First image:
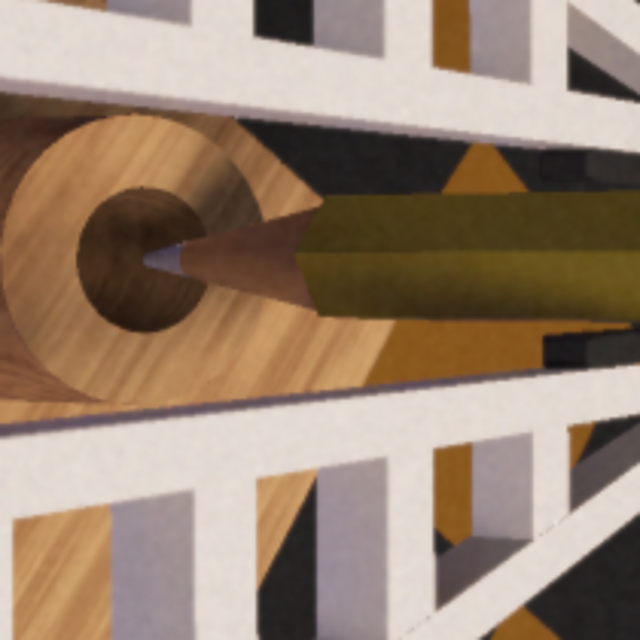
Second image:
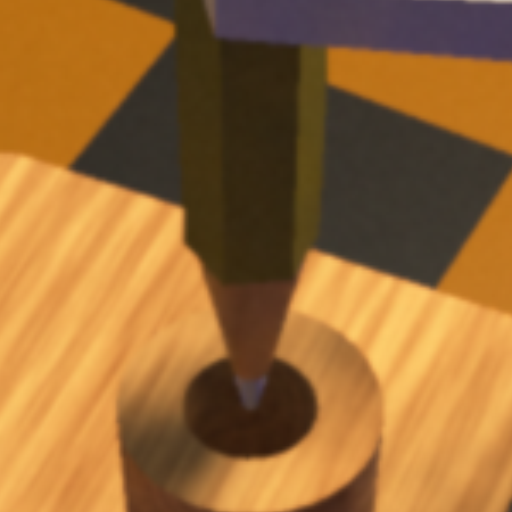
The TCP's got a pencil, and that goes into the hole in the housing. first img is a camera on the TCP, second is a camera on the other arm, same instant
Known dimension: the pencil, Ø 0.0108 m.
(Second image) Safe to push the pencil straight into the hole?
Yes. It's lined up and straight, so slide it straight in.
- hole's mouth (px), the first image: (147, 260)
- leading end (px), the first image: (148, 259)
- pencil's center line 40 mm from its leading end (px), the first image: (573, 258)
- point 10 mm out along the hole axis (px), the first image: (247, 260)
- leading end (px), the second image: (250, 404)
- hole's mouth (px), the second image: (250, 405)
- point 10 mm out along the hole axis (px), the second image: (250, 326)
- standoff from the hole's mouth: 0.2 mm
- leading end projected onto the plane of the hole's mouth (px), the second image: (250, 406)
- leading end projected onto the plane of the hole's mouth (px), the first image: (147, 259)

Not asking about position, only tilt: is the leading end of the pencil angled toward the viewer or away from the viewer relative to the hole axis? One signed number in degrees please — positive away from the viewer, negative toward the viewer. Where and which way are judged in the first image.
0
